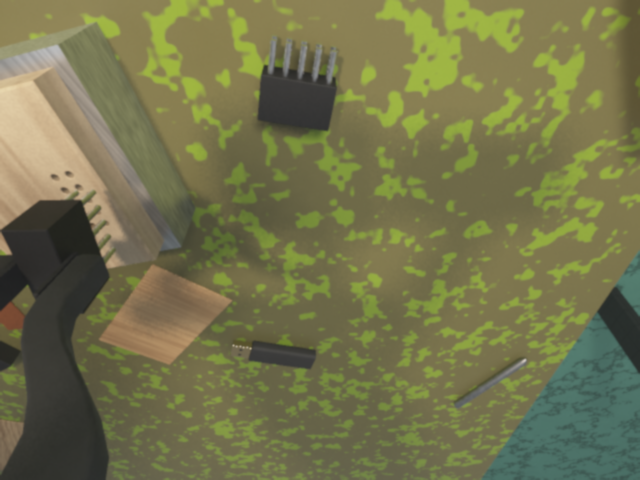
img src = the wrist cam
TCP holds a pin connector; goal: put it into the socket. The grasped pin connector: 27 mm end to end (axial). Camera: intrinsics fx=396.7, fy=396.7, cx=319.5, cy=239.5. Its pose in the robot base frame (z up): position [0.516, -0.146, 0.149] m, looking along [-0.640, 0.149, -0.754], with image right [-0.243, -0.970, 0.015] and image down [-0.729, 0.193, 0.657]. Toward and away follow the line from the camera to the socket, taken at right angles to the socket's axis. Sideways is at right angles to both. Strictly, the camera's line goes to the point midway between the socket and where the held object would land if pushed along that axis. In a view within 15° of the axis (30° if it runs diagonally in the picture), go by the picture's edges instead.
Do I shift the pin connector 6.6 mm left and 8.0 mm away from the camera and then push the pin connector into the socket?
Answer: Not yet. Swing the pin connector's rear end 6° right and 6° away from the camera, pivoting on its leading end. Turn it 12° counterclockwise, as seen from its rear end. Then make that move, and push it straight in.

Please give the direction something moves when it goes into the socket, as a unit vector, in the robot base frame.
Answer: [0.00, 0.00, -1.00]

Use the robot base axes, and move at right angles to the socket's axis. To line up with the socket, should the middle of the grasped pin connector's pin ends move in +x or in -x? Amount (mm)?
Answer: +x, 1.3 mm

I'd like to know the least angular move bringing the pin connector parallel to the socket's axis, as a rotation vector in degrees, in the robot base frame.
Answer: [-2, -9, 0]

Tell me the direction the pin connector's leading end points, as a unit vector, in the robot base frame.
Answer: [-0.15, 0.04, -0.99]

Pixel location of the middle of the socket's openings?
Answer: [81, 201]

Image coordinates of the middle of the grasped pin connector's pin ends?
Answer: [95, 222]

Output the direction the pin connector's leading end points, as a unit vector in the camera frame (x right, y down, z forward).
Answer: [-0.01, -0.53, 0.85]

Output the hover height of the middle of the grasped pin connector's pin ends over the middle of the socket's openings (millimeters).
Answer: 12.7 mm

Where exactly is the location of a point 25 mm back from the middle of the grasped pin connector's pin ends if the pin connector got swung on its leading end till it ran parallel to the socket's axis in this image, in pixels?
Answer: [55, 281]

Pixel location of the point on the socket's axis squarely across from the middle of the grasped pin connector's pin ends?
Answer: [63, 225]

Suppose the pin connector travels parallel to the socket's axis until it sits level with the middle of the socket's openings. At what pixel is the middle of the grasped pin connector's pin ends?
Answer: [110, 198]
